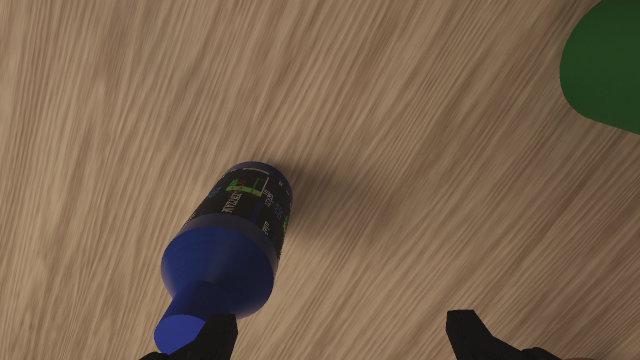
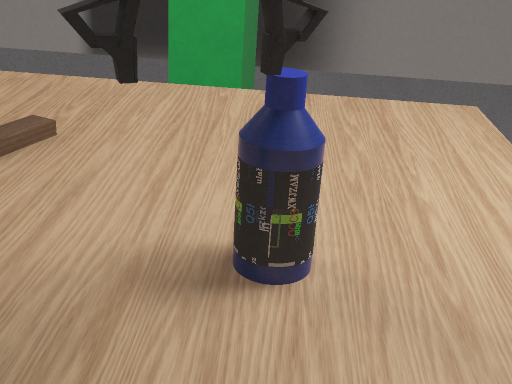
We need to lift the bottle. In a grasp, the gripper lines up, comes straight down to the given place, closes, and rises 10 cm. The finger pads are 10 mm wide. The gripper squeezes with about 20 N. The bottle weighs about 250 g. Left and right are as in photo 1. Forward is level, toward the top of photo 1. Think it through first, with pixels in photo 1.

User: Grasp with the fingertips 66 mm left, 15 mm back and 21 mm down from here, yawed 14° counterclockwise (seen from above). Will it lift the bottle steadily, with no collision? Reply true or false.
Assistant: Open fingertips: (120, 328) and (282, 292)
Their height above the table: 132 mm
Way in: clear.
The fingers overlap it by 18 mm from their tips.
Width at the pads: 27 mm
Once gripped, the pads press on it head-on.
Weight: about 250 g
Center of mass: (236, 236), 1 mm horizontally from the middle of where it's gripped
The pads can hold that.
Answer: true
